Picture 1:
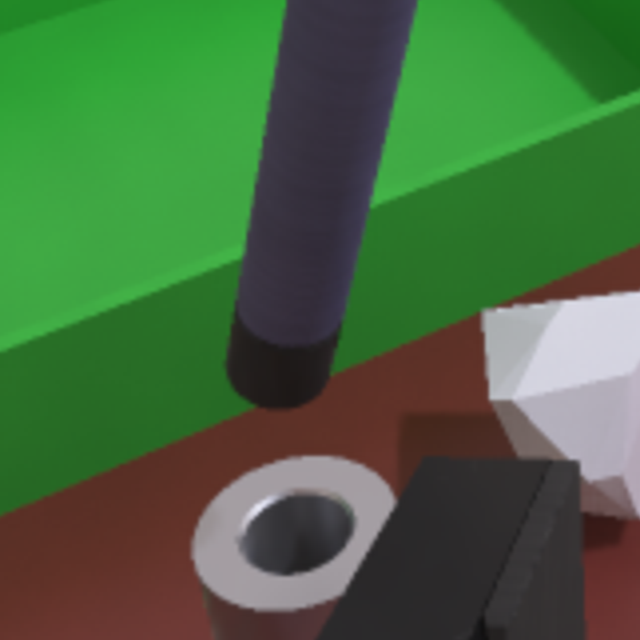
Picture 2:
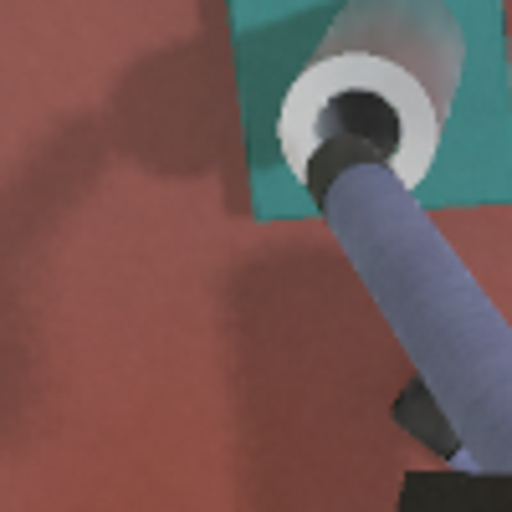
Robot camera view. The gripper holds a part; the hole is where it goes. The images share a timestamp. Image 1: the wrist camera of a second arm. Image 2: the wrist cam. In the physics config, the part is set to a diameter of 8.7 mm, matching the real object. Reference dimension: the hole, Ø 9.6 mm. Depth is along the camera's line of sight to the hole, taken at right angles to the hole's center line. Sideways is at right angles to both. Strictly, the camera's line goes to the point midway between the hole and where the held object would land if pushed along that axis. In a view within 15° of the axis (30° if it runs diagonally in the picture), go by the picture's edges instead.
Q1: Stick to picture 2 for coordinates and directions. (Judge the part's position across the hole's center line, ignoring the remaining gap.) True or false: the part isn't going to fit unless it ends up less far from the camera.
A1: False

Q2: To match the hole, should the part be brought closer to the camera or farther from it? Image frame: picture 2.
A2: Farther

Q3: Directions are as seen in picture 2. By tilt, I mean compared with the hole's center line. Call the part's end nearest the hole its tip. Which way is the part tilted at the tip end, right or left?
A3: Left
